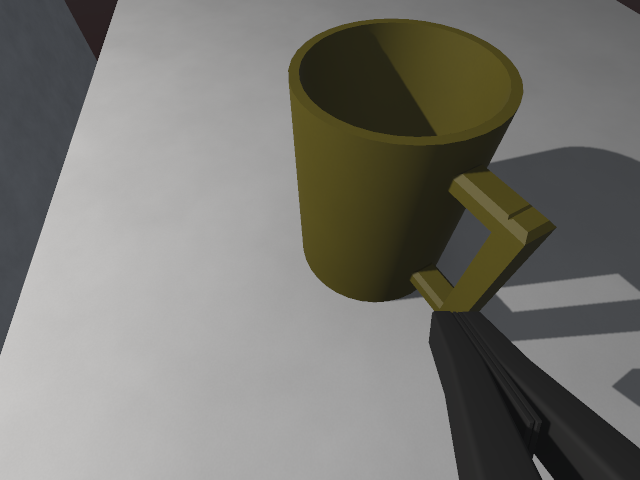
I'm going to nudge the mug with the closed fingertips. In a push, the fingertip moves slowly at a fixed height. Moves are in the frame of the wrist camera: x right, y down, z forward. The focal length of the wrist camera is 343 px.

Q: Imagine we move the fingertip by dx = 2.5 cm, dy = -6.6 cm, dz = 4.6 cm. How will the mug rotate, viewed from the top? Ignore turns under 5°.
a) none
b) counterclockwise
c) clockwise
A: b

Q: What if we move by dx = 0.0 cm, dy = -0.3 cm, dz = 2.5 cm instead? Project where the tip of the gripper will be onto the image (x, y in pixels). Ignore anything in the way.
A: [424, 297]

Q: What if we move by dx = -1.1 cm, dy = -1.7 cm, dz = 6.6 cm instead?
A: [371, 253]
